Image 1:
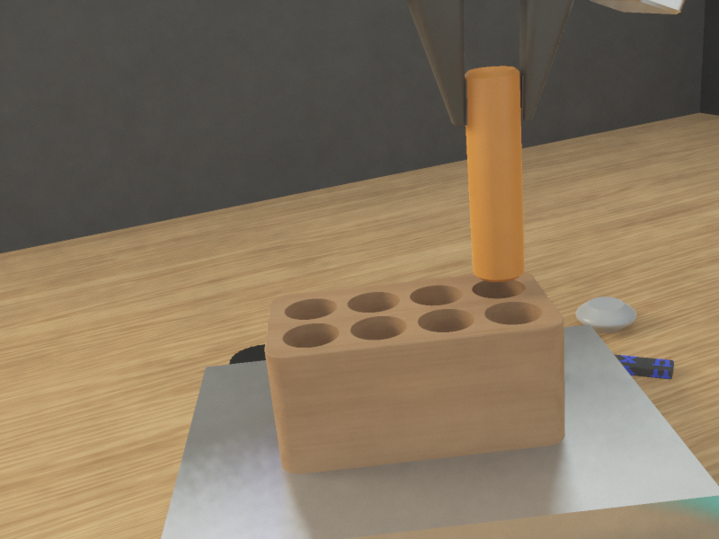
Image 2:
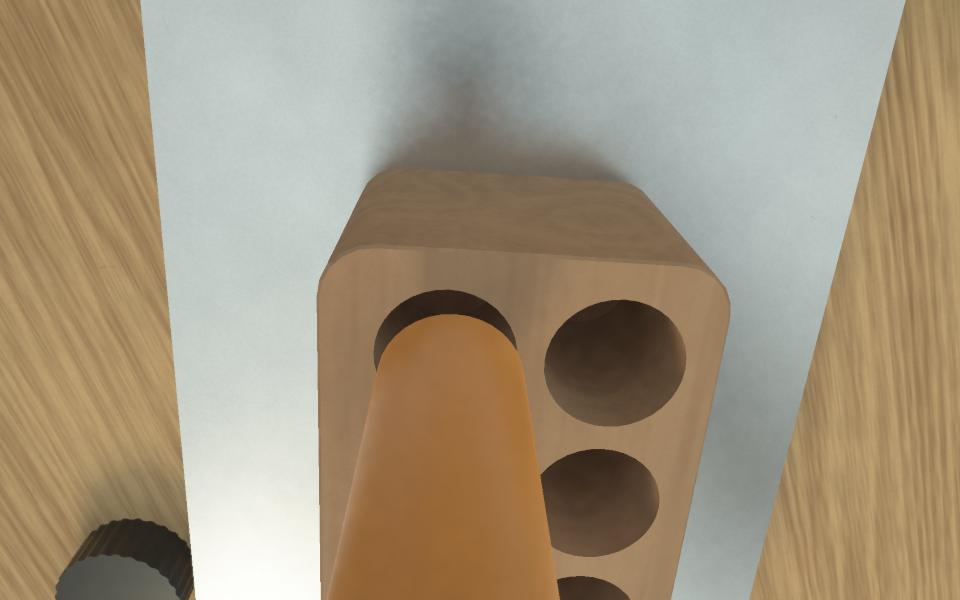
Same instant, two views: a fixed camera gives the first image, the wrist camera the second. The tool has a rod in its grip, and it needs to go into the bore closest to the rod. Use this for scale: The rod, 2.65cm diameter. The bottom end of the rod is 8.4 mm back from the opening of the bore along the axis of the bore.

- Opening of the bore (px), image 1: [498, 288]
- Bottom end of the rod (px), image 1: [498, 274]
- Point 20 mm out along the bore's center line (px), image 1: [497, 252]
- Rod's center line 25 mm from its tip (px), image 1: [497, 228]
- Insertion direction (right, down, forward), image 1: [0.09, 0.93, 0.35]
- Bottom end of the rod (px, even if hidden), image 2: [450, 376]
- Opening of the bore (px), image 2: [445, 356]
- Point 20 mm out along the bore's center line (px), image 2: [443, 409]
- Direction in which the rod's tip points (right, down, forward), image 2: [-0.02, -0.38, 0.92]
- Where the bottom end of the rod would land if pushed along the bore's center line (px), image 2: [451, 355]
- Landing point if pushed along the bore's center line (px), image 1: [499, 289]
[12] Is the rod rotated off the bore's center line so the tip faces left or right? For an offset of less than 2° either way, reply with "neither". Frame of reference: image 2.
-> neither
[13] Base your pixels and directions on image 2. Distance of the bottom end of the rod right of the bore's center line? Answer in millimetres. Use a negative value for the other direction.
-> 1
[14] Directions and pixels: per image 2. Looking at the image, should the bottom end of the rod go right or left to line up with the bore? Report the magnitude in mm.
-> 1 mm left
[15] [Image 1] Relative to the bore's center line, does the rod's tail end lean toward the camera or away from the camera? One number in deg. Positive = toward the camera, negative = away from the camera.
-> 0
